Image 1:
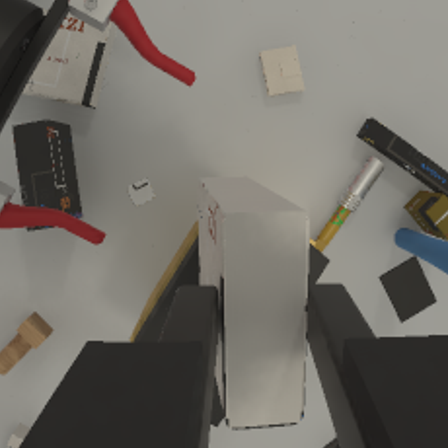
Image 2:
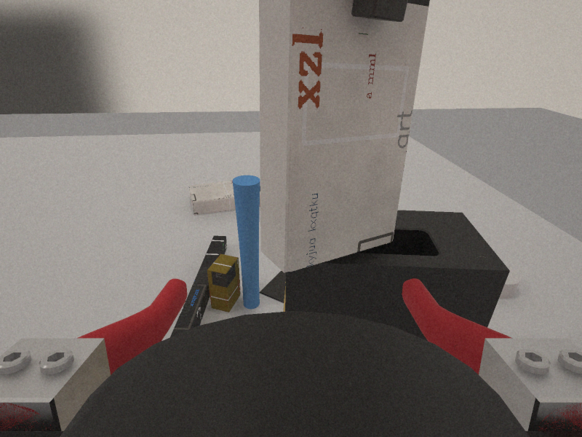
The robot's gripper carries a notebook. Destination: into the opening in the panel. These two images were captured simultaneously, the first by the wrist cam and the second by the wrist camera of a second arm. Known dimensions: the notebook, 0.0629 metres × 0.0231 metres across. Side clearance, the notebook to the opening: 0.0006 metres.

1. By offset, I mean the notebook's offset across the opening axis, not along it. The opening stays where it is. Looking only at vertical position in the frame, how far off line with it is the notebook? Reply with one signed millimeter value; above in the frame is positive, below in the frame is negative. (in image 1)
+24.0 mm

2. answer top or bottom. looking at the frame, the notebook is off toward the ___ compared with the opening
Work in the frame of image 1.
top

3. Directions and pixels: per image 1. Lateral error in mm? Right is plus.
1.1 mm

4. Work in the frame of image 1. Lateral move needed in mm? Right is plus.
-1.1 mm

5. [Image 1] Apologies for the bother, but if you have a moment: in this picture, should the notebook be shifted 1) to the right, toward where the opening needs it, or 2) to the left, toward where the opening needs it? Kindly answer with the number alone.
2

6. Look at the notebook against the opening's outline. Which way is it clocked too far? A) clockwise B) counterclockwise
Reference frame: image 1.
B

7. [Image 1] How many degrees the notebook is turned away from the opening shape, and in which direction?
33° counterclockwise

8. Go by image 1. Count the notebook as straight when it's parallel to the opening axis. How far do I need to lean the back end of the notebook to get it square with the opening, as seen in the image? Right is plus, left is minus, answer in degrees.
-5°

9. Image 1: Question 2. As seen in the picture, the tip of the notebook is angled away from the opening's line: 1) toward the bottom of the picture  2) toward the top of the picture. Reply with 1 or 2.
2

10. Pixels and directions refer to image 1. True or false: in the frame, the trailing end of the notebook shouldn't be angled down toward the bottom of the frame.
True

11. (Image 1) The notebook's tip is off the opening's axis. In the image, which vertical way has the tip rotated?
Up
